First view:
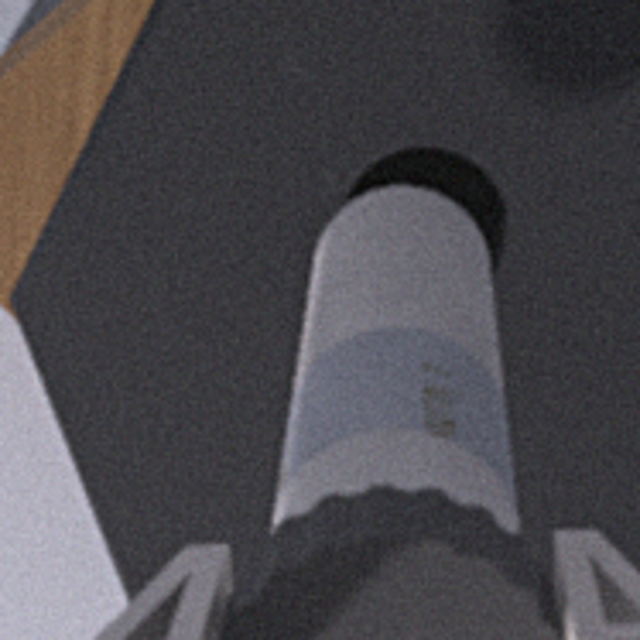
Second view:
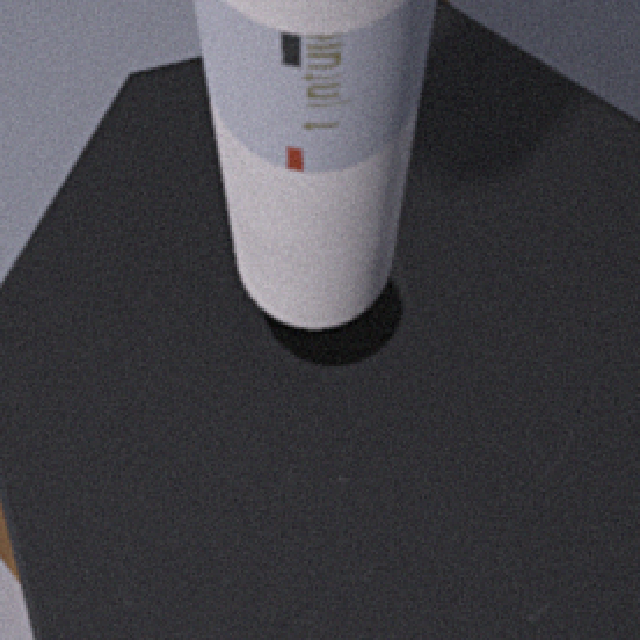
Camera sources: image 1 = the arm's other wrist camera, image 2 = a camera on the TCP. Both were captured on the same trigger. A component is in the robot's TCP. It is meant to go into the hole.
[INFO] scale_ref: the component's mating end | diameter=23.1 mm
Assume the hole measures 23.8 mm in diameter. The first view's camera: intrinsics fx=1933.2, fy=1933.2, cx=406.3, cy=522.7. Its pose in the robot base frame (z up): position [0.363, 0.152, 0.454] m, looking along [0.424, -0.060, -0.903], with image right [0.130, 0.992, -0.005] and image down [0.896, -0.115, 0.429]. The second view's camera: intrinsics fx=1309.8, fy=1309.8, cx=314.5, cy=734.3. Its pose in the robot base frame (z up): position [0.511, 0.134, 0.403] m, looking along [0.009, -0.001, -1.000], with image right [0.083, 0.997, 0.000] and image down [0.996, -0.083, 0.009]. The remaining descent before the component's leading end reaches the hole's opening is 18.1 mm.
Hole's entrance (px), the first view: [424, 230]
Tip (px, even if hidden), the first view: [402, 269]
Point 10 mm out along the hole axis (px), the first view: [424, 251]
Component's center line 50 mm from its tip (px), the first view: [398, 411]
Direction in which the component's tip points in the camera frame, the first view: [0.00, -0.43, 0.90]
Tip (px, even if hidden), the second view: [314, 251]
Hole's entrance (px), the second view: [333, 293]
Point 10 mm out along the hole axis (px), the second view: [334, 271]
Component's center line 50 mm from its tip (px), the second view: [314, 87]
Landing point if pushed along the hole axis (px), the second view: [314, 292]
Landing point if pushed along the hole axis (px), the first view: [403, 229]
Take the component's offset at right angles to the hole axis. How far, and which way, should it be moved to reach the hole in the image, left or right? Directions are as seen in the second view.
3.0 mm right
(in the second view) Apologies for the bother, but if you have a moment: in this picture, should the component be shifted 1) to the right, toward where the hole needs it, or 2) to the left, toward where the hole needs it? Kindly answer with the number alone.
1
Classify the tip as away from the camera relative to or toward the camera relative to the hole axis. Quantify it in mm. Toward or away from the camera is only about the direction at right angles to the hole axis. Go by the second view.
Away, 0.1 mm
